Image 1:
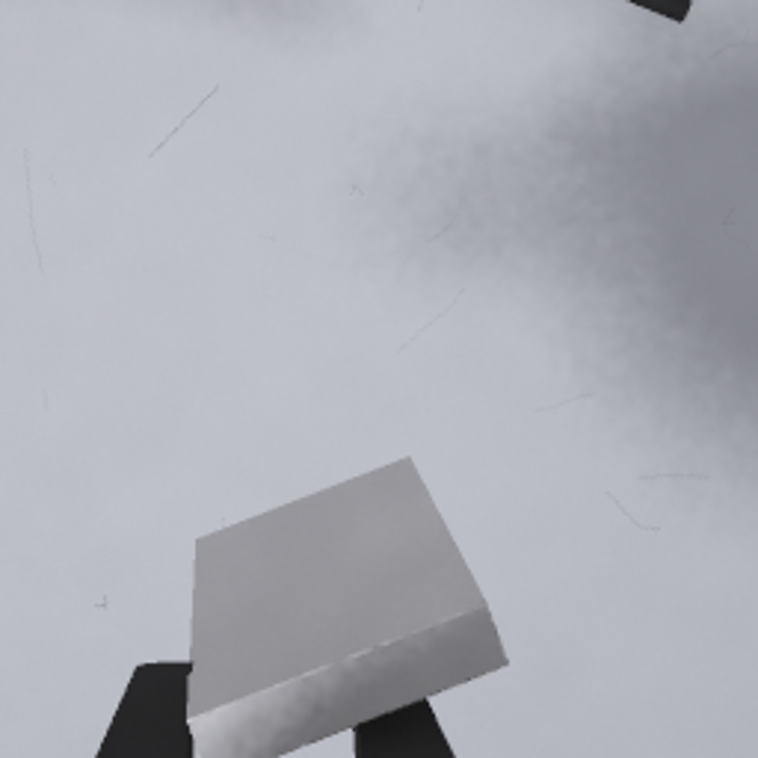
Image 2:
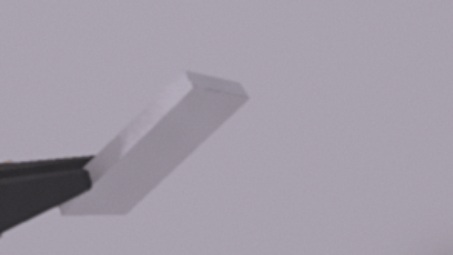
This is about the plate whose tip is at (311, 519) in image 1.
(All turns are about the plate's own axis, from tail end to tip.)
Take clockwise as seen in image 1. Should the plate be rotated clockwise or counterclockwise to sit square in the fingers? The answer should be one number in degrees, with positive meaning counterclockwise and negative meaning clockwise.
-20
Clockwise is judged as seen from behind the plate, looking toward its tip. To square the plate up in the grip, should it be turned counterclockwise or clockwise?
clockwise
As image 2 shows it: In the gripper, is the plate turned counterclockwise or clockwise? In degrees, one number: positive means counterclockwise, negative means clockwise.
-20
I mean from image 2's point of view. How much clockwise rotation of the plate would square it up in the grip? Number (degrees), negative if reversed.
-20
